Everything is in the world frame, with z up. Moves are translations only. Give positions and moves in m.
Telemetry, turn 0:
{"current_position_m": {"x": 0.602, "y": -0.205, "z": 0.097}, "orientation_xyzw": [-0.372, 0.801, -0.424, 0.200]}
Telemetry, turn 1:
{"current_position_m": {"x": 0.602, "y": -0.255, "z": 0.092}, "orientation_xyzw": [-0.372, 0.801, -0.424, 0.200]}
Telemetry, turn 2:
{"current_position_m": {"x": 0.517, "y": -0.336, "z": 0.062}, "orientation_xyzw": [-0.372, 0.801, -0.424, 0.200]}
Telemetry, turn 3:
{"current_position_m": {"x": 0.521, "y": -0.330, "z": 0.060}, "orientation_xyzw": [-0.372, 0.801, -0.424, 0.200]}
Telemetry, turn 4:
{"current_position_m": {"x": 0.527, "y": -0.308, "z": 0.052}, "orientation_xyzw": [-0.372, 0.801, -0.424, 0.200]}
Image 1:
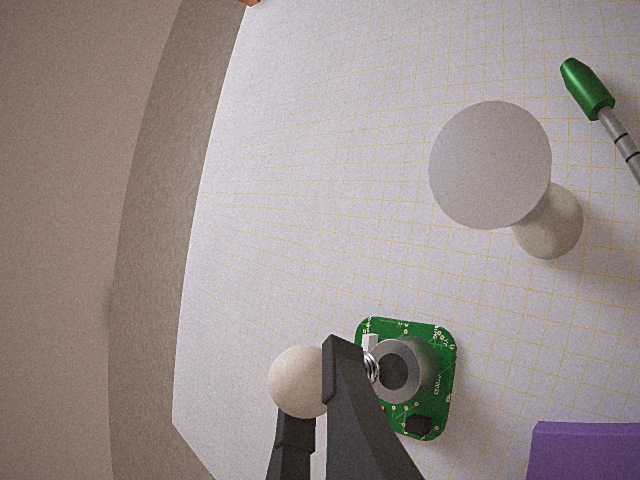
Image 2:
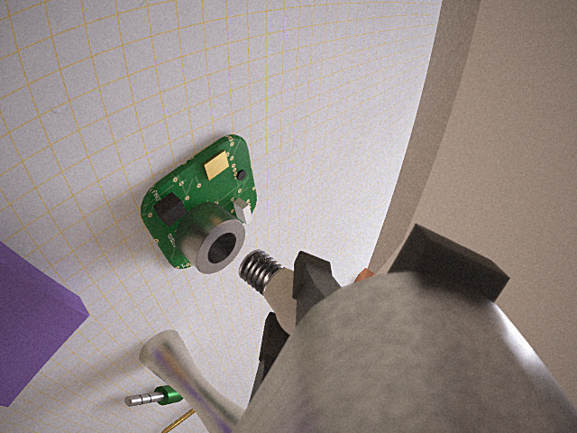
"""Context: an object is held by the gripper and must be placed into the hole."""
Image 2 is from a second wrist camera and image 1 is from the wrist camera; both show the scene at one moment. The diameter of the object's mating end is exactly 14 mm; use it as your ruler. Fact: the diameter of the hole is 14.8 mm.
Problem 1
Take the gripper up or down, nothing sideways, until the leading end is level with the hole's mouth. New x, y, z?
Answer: {"x": 0.527, "y": -0.308, "z": 0.040}
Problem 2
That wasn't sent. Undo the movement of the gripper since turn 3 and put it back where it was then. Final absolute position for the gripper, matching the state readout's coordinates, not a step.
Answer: {"x": 0.521, "y": -0.330, "z": 0.060}
